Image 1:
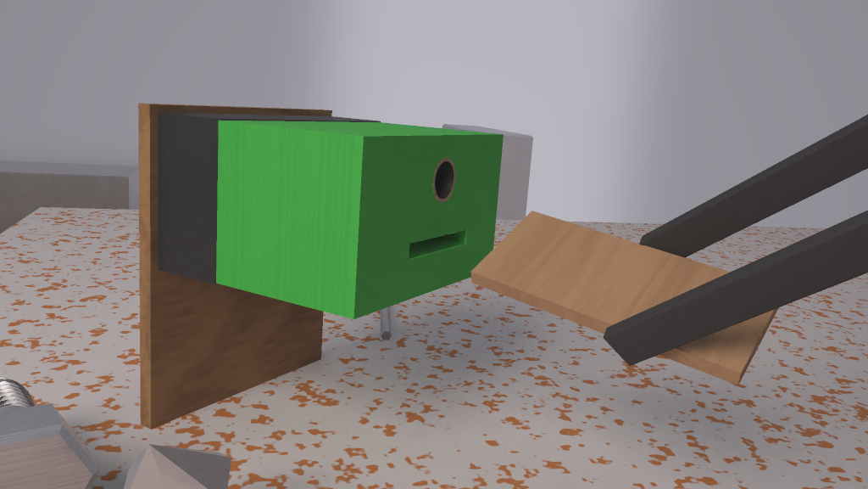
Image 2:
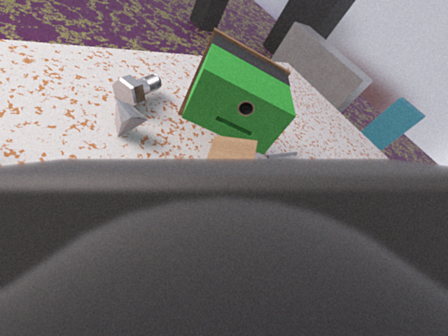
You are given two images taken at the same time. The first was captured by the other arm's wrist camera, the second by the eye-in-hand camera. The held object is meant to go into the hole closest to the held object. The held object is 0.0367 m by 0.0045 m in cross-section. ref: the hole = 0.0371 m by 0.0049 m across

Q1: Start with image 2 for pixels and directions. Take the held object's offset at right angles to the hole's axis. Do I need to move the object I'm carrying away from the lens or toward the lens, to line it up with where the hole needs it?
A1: I need to move it away from the lens.
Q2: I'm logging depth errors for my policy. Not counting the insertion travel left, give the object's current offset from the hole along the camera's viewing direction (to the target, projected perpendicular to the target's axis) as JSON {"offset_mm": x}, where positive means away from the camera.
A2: {"offset_mm": -2}
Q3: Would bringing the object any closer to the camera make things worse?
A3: Yes
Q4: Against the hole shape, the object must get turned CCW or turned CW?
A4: CW
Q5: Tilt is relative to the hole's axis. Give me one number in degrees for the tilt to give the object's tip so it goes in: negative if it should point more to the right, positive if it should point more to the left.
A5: +7°
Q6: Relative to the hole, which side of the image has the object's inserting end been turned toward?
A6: Right
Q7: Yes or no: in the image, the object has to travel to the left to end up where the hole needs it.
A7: Yes
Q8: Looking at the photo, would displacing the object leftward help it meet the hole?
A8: Yes
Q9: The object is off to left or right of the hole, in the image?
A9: Right
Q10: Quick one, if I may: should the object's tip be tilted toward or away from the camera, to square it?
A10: Away
